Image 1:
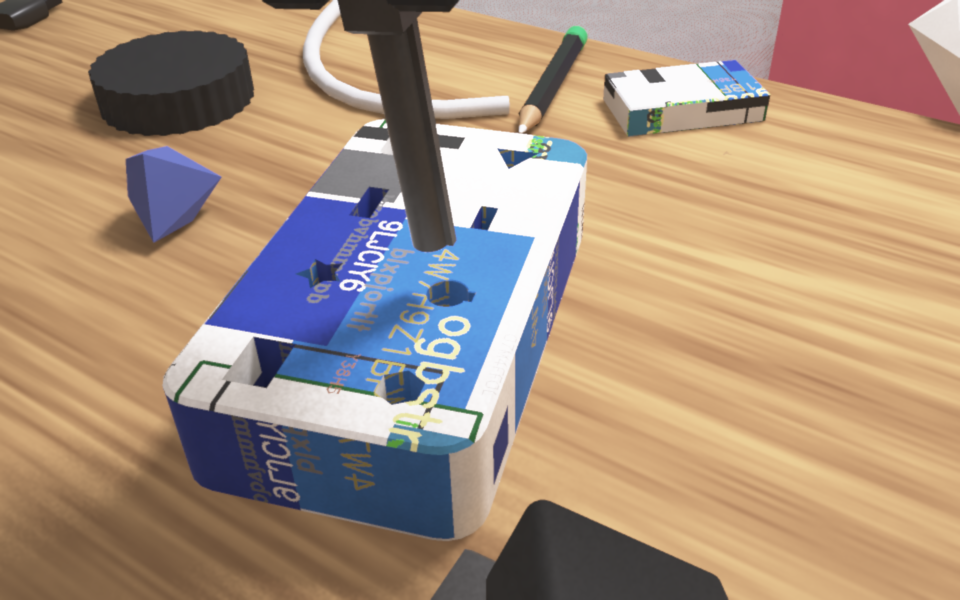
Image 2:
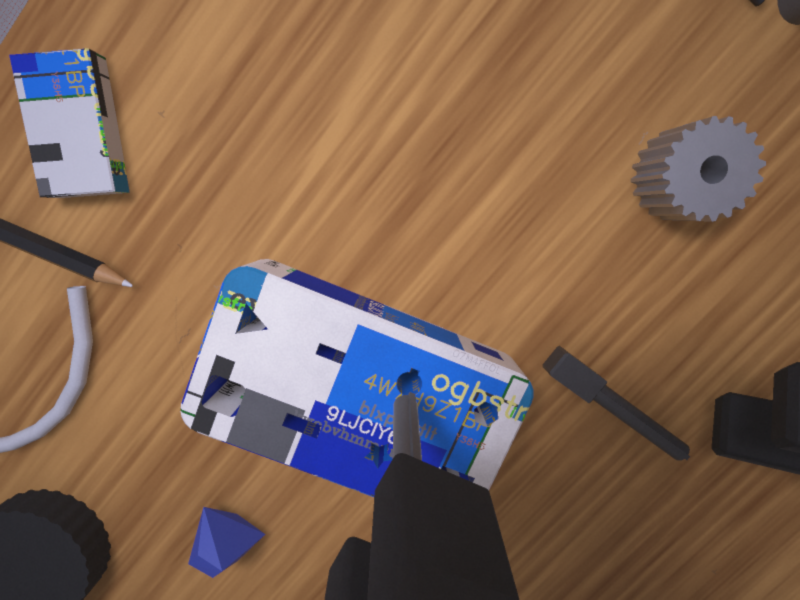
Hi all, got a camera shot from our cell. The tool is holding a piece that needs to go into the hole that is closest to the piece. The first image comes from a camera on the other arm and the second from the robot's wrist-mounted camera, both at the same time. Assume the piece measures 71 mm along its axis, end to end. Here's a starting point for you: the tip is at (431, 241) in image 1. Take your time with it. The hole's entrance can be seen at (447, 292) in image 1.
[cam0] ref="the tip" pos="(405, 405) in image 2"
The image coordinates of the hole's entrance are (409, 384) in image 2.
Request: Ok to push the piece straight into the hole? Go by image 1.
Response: Not yet. Tilt the piece's rear end 6 degrees right, pivoting on its tip. Turn it 4 degrees counterclockwise, as seen from its rear end. Shift the piece 0.0027 m right and 0.0015 m to the near side. Then slide it straight in.
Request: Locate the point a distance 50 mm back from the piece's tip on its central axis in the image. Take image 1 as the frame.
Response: (387, 19)
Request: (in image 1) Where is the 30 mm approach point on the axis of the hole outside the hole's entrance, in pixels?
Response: (440, 176)
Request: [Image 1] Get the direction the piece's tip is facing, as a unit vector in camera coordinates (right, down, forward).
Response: [0.13, 0.76, 0.63]
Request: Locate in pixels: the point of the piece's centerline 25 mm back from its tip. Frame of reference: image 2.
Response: (406, 448)
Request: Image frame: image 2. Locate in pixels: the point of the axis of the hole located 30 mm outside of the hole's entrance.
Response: (411, 419)
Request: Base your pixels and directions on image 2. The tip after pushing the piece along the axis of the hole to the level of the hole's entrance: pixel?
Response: (405, 391)
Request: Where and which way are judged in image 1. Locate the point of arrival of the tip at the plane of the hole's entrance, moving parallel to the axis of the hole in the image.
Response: (434, 289)
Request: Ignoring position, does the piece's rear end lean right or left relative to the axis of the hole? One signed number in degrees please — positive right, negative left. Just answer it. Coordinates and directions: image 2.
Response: 0
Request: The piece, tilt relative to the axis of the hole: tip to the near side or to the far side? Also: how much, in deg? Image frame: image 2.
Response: Near side, 6 degrees
